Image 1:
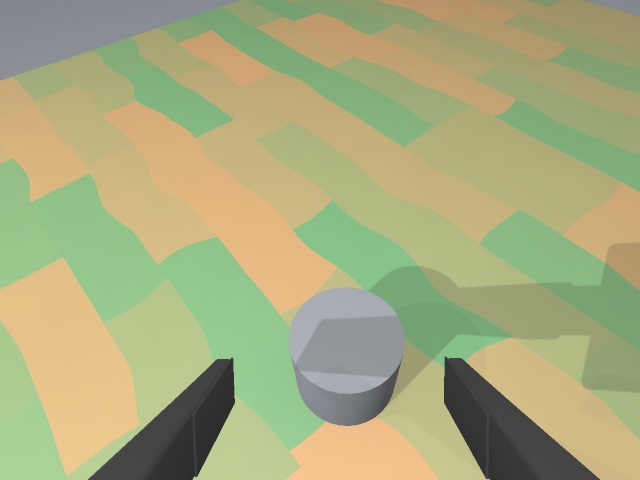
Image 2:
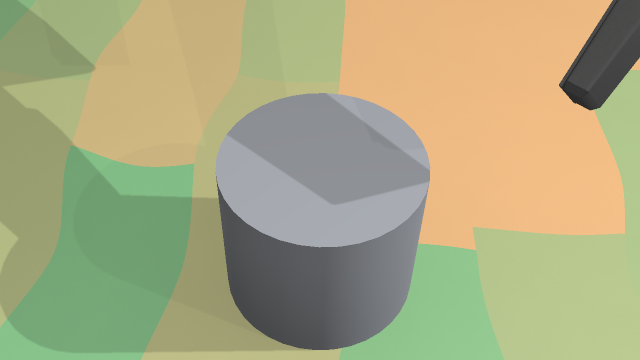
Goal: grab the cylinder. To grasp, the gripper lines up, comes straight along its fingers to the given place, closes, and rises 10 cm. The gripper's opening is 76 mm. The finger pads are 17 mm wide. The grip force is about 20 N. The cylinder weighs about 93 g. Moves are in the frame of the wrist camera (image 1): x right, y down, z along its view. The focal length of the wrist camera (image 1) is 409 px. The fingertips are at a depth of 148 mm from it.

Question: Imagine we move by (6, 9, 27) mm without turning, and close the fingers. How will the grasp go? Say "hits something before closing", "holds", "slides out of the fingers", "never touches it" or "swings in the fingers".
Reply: slides out of the fingers
